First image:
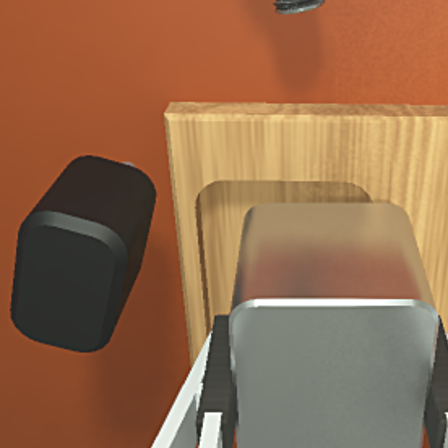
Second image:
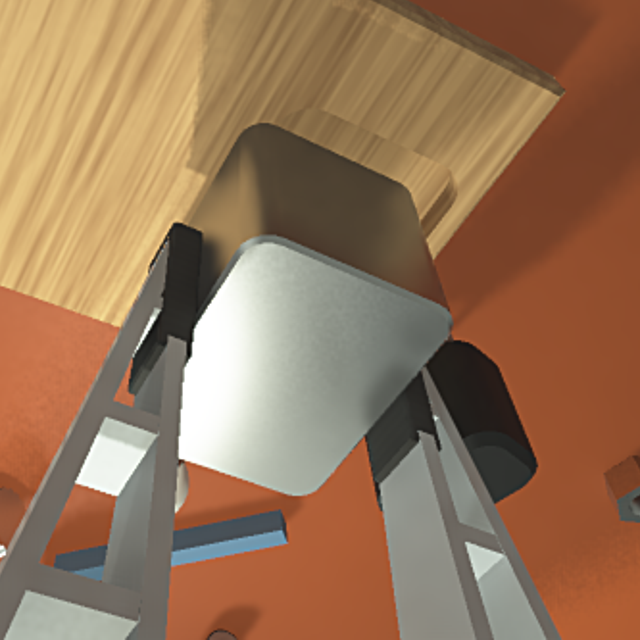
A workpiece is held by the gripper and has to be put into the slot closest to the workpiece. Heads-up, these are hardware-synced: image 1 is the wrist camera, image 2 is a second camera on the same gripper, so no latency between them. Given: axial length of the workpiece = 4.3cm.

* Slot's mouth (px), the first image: (284, 278)
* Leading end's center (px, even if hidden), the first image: (324, 293)
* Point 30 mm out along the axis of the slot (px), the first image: (278, 346)
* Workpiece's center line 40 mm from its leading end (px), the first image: (330, 398)
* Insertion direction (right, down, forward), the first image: [0.03, -0.51, 0.86]
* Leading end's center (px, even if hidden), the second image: (277, 247)
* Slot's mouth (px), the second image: (318, 238)
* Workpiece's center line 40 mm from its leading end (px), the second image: (283, 373)
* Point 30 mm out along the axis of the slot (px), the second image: (333, 323)
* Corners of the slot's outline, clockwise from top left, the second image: (293, 96), (472, 178), (338, 354), (175, 294)
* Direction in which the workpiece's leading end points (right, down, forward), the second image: [0.00, -0.51, 0.86]
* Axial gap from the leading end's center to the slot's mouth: 8.6 mm
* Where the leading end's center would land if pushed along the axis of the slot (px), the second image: (274, 226)
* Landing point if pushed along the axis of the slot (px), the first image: (324, 275)
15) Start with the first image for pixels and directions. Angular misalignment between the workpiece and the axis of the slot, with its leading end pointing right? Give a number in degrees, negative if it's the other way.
-2
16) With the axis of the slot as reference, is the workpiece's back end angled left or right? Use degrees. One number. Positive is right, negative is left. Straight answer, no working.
+2
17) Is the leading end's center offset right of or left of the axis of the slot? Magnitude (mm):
Right, 11.2 mm
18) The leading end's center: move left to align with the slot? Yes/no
Yes
